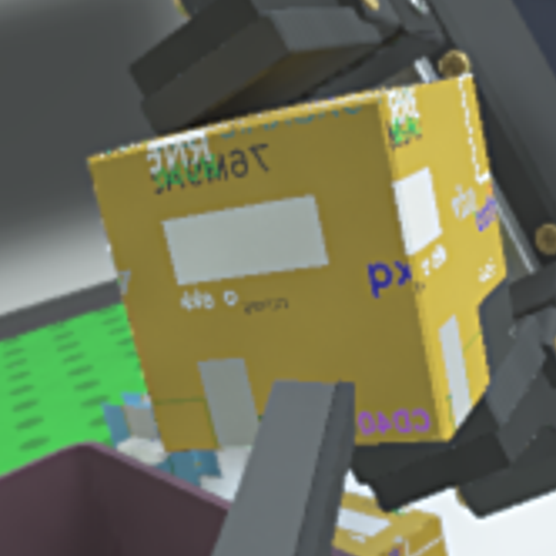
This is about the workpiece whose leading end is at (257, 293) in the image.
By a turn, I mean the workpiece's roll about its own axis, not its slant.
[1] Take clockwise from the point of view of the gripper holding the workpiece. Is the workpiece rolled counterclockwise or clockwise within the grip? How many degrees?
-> 19.5° counterclockwise
